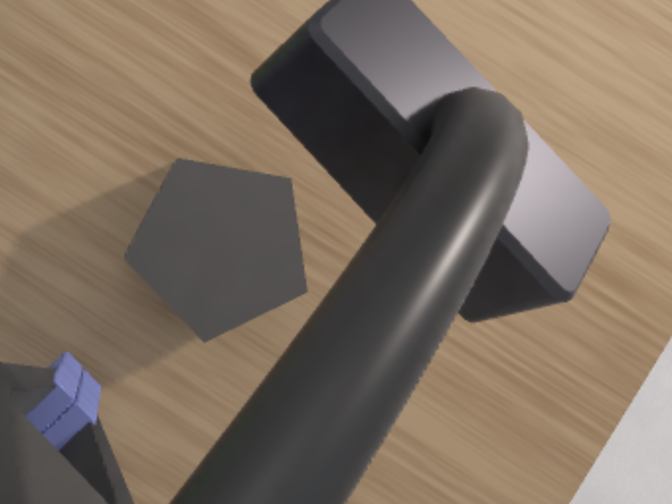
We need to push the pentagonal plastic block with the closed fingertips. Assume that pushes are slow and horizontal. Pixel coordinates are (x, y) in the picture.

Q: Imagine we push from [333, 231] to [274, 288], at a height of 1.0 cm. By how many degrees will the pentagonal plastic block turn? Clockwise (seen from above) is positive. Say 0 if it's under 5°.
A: 33
